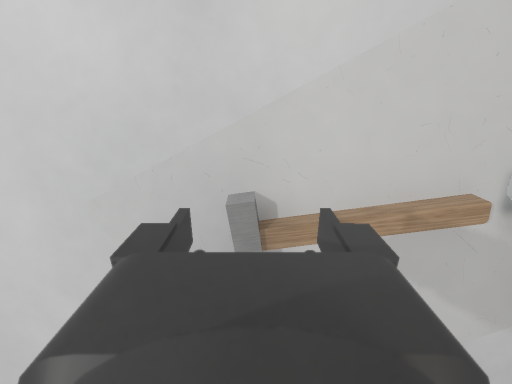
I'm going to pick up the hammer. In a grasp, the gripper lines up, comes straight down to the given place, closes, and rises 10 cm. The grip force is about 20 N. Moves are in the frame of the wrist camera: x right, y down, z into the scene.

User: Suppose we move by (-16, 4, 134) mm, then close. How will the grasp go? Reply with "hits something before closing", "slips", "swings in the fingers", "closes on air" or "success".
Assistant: success

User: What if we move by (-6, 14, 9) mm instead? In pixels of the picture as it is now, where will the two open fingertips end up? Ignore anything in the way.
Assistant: (184, 247) and (302, 247)

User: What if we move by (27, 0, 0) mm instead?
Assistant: (244, 224) and (369, 224)

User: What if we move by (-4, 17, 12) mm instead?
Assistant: (190, 251) and (305, 251)

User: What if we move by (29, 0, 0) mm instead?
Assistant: (247, 224) and (373, 224)

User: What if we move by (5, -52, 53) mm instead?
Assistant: (217, 143) and (306, 144)

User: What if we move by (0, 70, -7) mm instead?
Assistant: (188, 366) and (321, 365)

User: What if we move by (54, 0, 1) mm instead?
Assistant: (295, 223) and (419, 224)

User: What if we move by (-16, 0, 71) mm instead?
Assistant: (195, 212) and (276, 212)
